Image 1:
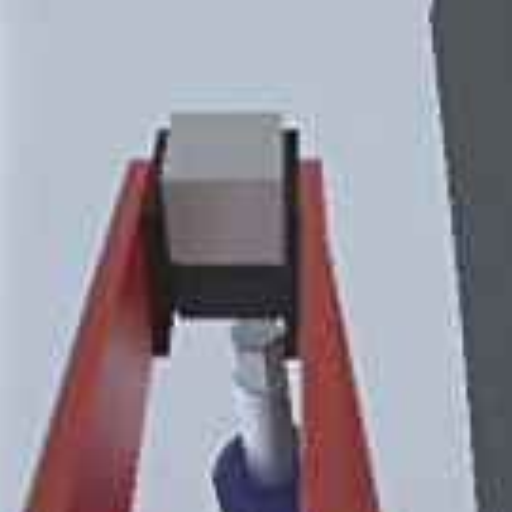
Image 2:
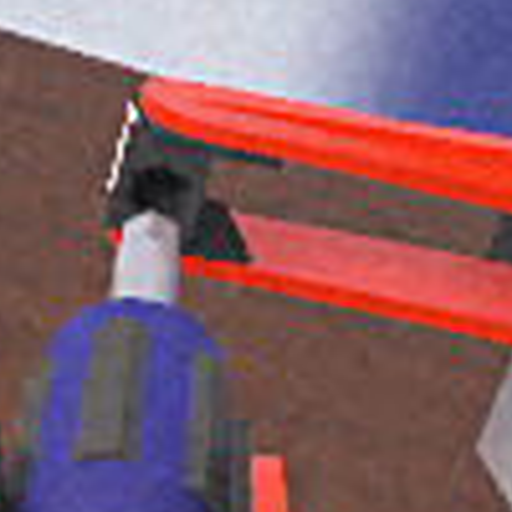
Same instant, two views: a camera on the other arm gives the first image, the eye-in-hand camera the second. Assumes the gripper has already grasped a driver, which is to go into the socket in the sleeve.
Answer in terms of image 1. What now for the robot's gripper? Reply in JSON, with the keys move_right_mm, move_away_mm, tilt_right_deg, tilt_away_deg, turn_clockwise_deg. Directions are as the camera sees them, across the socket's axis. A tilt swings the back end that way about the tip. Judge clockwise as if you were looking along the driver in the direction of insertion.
{"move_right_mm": -2.8, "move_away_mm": 0.2, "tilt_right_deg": -4, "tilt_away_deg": 0, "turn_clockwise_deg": 11}
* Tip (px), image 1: (254, 331)
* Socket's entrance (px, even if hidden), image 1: (232, 285)
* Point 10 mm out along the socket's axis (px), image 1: (235, 330)
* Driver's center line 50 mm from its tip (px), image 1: (278, 499)
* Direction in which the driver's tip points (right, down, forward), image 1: [-0.06, -0.76, -0.65]
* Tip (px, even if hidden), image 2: (150, 236)
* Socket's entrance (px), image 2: (157, 195)
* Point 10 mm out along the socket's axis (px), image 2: (156, 219)
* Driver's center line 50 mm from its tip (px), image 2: (128, 423)
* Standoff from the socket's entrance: 10 mm
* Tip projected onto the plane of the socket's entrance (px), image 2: (152, 212)
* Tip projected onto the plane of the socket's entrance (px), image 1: (252, 285)

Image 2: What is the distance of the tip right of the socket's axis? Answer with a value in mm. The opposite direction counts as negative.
-1

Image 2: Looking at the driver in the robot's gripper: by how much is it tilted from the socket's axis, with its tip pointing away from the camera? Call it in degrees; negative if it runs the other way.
-3.5

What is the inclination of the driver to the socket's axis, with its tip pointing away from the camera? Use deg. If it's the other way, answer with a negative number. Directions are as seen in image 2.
-3.5
